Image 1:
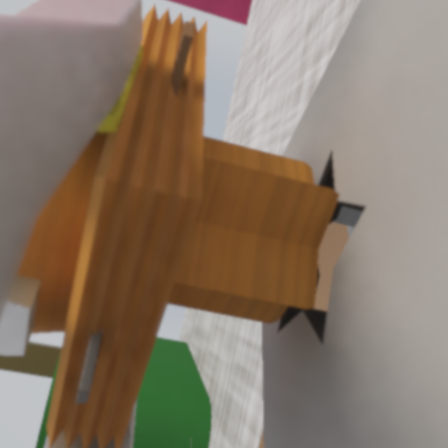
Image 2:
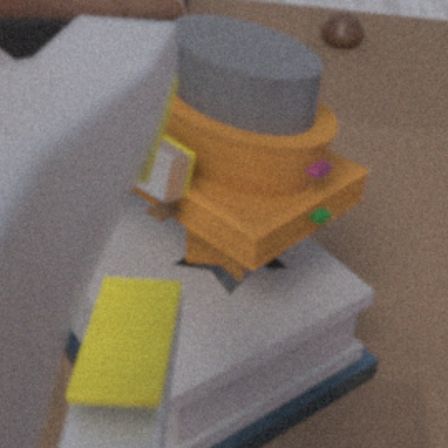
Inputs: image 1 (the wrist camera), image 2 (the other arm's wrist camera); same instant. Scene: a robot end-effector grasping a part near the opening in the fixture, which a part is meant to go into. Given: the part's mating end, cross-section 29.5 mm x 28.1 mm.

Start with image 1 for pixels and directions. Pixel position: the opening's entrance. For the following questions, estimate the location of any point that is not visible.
(313, 251)
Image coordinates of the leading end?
(302, 246)
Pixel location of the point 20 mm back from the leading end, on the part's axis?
(188, 220)
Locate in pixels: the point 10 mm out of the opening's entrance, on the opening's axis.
(258, 238)
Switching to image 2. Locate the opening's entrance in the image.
(231, 254)
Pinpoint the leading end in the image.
(232, 250)
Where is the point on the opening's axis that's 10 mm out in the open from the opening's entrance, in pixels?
(232, 228)
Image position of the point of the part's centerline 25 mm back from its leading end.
(236, 182)
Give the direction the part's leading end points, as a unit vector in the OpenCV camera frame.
[-0.09, 0.79, 0.60]
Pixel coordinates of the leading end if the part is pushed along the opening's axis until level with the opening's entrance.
(232, 255)
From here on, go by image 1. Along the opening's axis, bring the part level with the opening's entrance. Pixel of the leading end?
(313, 248)
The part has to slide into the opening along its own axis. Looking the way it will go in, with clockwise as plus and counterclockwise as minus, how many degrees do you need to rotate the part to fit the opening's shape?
+11°
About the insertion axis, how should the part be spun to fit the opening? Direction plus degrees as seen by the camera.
CW 11°
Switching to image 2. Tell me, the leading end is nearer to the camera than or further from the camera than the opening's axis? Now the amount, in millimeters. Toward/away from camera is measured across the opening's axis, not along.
0.5 mm nearer
